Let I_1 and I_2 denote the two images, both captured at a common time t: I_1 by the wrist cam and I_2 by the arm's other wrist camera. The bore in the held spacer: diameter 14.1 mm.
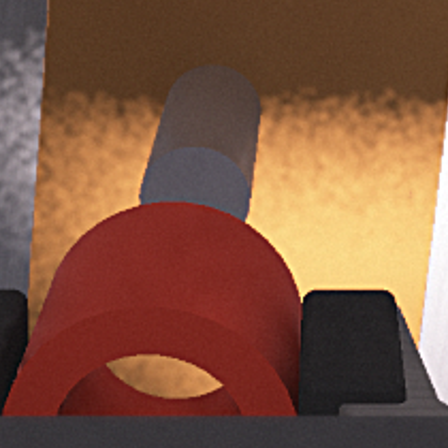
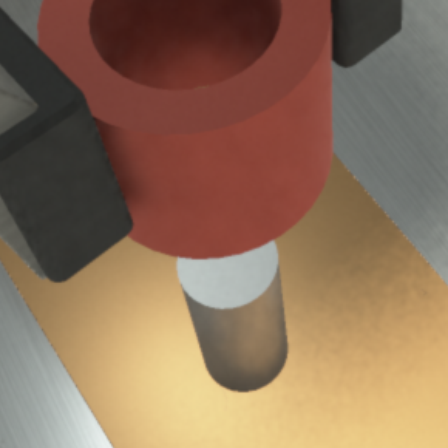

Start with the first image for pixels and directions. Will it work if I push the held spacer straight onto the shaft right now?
Yes. It's lined up and straight, so guide it straight on.
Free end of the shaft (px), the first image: [194, 199]
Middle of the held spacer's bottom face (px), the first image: [174, 321]
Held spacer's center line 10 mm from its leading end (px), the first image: [163, 379]
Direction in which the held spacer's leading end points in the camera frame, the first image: [0.00, -0.22, 0.98]
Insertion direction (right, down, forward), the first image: [0.00, -0.22, 0.98]
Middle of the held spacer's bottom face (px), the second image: [212, 150]
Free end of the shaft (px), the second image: [227, 260]
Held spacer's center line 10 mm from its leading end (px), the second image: [200, 86]
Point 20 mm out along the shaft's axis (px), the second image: [208, 167]
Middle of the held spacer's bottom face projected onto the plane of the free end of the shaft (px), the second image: [235, 266]
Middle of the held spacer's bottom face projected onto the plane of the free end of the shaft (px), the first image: [196, 209]
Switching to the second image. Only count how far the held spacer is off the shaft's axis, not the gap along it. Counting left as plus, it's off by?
-0.7 mm
